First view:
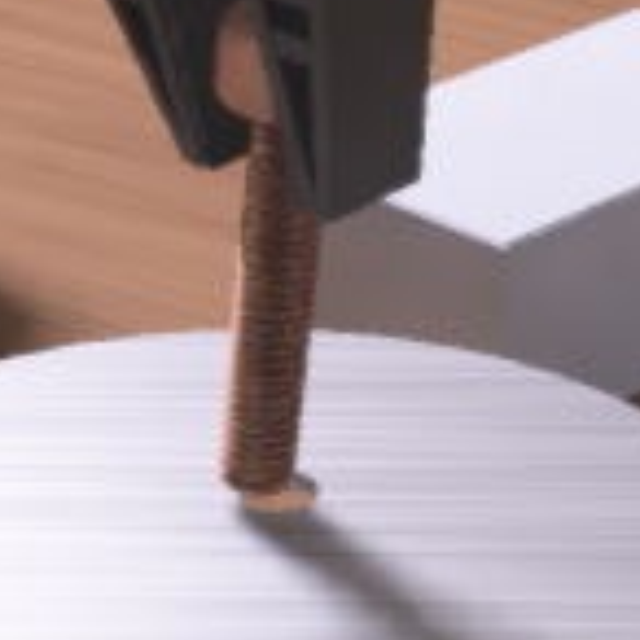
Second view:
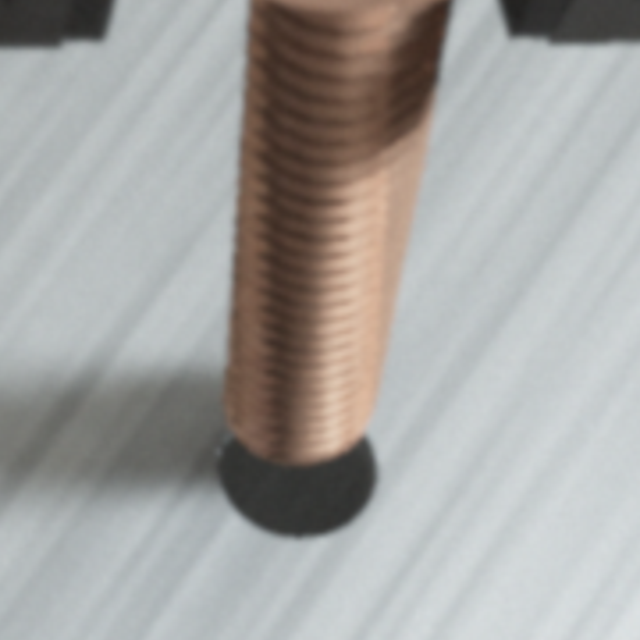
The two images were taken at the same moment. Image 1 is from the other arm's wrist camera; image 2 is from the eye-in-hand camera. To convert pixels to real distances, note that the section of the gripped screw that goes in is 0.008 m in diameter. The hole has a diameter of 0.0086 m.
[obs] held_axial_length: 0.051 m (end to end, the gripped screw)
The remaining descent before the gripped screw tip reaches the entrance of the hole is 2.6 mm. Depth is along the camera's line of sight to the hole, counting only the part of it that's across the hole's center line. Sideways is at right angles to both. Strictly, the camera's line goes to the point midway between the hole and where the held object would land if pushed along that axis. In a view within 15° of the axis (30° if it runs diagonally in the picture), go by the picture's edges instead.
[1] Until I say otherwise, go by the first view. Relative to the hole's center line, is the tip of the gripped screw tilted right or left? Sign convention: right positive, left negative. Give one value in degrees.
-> -7

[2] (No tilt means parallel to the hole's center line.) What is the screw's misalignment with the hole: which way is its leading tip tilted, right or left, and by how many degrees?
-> Left, 7 degrees

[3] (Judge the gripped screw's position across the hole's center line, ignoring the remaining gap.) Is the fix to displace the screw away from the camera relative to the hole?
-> Yes

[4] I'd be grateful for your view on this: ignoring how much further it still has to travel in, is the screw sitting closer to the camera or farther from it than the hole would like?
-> closer

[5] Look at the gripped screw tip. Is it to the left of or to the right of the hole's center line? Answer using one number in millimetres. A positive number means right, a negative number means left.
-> -2

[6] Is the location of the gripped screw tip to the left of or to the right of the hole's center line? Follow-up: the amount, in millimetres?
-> 2 mm left

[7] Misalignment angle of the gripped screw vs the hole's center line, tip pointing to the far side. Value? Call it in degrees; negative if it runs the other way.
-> 6

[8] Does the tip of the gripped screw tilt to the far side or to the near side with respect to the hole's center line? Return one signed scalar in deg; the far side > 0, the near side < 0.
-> 6
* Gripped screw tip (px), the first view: [256, 476]
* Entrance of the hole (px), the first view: [278, 491]
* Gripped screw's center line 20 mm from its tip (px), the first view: [273, 307]
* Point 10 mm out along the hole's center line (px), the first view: [275, 404]
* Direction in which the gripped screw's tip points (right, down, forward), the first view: [-0.10, 0.82, 0.57]
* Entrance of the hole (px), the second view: [297, 468]
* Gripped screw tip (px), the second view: [299, 400]
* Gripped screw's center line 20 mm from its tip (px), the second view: [325, 195]
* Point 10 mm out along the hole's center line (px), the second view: [338, 371]
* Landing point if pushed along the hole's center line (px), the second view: [289, 425]
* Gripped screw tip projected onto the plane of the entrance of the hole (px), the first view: [257, 499]

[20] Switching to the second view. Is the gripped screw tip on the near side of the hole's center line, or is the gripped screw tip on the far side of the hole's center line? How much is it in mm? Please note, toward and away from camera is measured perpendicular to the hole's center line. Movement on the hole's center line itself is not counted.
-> 2 mm to the far side
